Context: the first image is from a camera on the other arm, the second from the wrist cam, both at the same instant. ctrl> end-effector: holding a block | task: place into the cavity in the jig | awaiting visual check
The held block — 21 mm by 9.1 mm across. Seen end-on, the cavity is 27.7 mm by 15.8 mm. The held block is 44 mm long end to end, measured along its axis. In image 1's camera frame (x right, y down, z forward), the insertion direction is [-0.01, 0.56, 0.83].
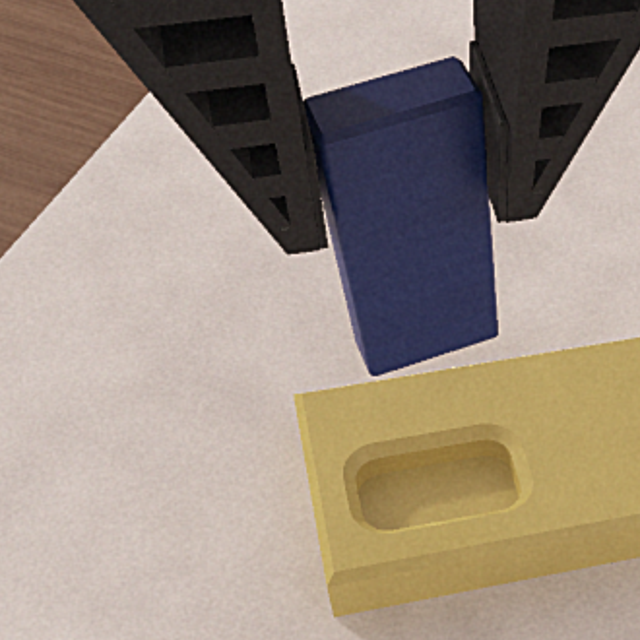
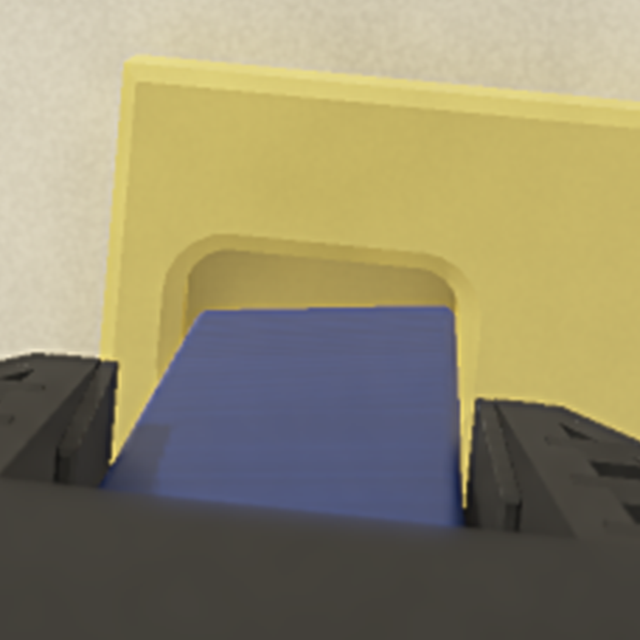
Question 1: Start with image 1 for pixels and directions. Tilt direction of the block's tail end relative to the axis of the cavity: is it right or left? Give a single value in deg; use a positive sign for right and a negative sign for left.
-3
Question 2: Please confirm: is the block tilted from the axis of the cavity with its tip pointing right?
yes
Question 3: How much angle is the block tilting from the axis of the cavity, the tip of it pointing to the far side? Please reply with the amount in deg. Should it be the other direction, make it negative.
2
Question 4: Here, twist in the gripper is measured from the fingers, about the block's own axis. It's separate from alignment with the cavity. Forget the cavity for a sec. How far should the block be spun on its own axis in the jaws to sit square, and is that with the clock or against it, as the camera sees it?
8 degrees with the clock
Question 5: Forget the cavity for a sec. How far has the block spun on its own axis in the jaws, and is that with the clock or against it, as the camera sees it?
8 degrees against the clock
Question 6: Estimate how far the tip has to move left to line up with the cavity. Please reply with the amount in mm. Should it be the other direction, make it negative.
-0.3
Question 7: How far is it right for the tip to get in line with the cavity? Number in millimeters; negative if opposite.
0.3
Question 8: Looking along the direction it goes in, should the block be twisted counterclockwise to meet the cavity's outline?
No.
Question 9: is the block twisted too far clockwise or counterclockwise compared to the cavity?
counterclockwise
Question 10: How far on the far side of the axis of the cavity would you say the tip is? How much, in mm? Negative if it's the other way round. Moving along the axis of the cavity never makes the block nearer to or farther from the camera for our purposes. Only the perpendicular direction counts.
6.0
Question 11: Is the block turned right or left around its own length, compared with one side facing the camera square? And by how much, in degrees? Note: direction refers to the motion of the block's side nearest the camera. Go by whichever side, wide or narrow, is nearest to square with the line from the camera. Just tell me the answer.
right, 13°
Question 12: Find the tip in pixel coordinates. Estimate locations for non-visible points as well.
[427, 340]
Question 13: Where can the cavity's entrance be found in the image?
[437, 476]
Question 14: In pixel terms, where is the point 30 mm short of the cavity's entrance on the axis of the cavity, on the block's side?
[430, 353]
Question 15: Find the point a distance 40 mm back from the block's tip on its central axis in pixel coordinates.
[393, 119]
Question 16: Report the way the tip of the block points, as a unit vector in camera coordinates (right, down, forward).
[0.04, 0.52, 0.85]
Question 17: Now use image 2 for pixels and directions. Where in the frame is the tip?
[327, 359]
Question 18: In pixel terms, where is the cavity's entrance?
[317, 341]
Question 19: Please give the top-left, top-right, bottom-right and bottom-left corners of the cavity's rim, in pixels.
[185, 249], [465, 277], [449, 434], [172, 405]
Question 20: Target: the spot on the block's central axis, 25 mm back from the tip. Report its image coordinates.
[297, 479]
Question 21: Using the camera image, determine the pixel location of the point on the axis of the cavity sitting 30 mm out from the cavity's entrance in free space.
[312, 444]
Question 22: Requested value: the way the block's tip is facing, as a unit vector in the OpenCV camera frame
[0.11, -0.08, 0.99]
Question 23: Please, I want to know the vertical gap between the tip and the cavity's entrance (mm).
26.8 mm
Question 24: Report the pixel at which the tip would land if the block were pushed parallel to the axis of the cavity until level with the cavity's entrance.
[329, 283]
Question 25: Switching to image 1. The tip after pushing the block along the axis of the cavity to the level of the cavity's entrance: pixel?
[434, 449]
